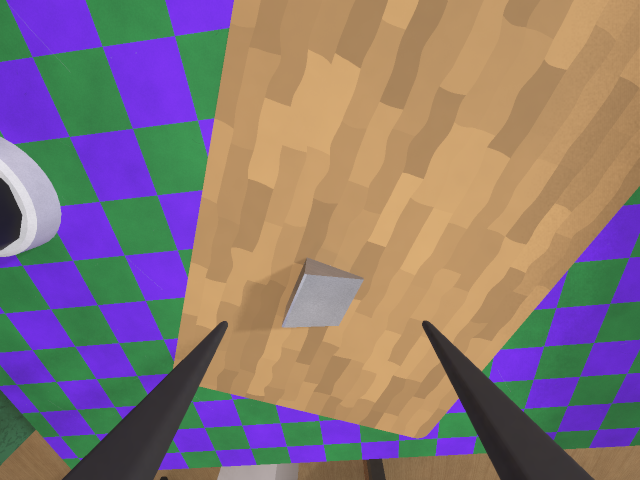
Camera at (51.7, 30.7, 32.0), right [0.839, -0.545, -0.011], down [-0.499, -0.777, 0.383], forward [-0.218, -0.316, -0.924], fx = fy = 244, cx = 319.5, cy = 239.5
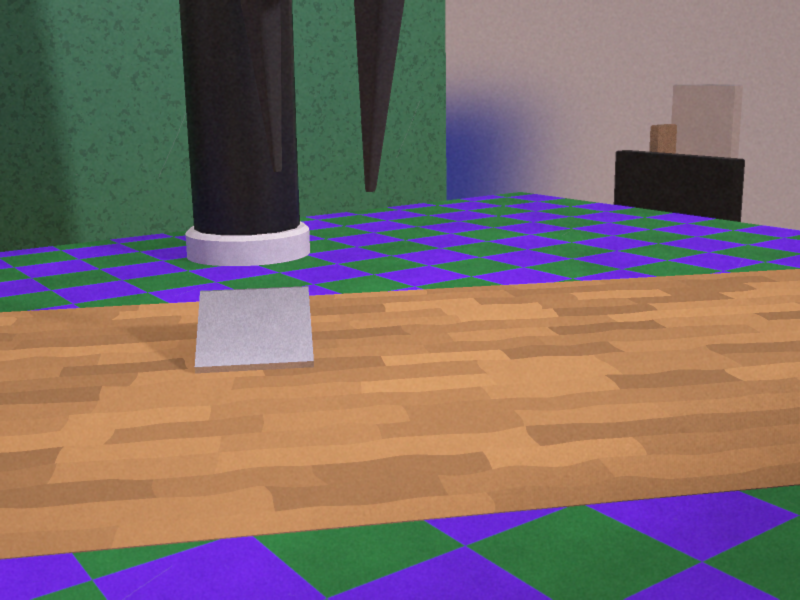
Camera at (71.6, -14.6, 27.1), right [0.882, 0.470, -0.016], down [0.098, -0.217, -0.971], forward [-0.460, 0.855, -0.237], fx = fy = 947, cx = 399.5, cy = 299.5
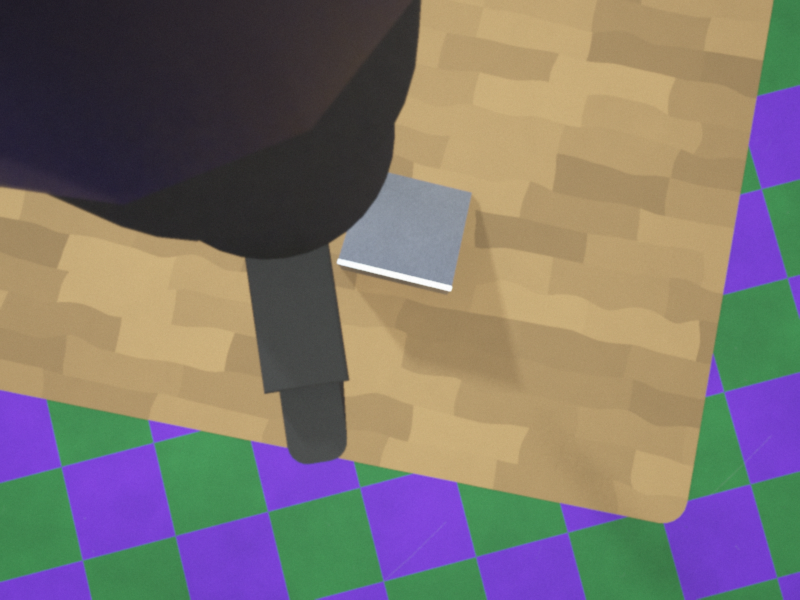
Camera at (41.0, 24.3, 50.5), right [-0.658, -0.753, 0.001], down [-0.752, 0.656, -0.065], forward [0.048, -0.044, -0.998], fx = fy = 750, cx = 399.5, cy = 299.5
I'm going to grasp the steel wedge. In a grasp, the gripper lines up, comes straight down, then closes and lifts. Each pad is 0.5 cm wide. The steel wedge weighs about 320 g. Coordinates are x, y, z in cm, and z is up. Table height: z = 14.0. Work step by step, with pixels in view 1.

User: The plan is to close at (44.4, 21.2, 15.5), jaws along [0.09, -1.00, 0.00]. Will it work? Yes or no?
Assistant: Open fingertips: (268, 254) and (346, 336)
Their height above the table: 1.5 cm
Way in: clear.
The fingers overlap it by 1.2 cm from their tips.
They meet a corner or a slope.
That's too steep for friction to hold.
Answer: No
